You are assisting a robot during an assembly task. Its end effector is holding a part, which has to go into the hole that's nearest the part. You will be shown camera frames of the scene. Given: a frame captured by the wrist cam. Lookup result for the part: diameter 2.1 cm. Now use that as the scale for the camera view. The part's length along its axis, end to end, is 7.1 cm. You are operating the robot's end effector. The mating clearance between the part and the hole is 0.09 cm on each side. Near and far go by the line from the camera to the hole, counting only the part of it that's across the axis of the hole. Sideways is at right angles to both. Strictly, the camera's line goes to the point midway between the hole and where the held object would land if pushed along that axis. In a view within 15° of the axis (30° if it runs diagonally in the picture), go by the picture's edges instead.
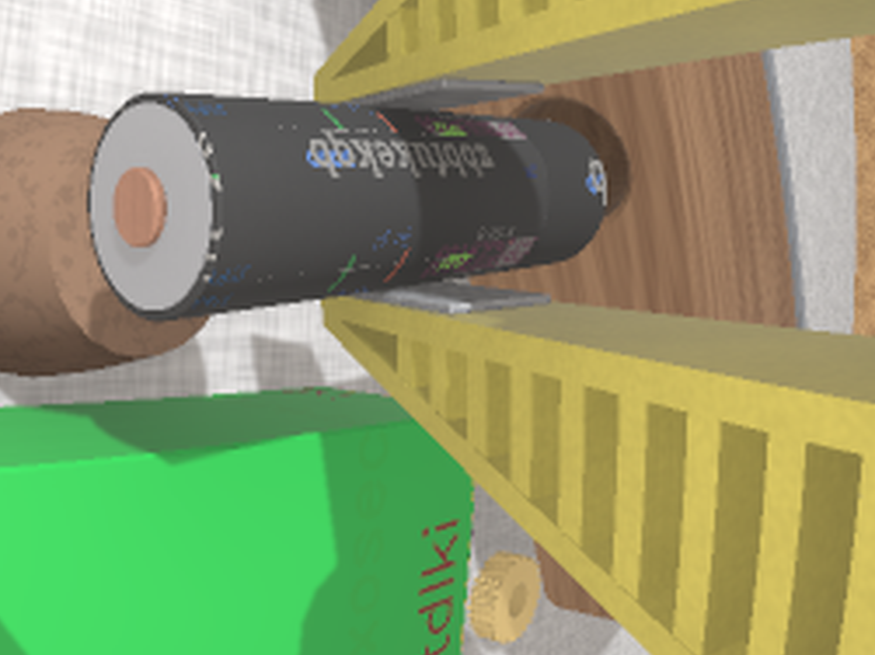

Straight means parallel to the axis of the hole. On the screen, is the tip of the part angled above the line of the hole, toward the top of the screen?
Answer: No

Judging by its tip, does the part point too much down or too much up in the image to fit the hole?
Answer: down

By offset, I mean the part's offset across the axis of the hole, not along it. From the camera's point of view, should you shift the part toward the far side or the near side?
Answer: The far side

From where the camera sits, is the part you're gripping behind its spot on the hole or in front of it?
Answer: In front

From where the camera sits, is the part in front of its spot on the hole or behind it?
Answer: in front
